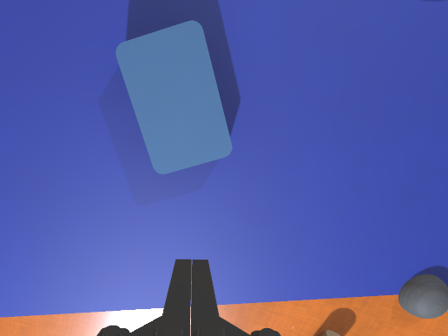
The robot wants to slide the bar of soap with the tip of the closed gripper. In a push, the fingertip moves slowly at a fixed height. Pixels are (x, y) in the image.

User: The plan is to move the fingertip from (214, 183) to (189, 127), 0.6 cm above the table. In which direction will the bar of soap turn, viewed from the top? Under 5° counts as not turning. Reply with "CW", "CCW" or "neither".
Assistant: neither
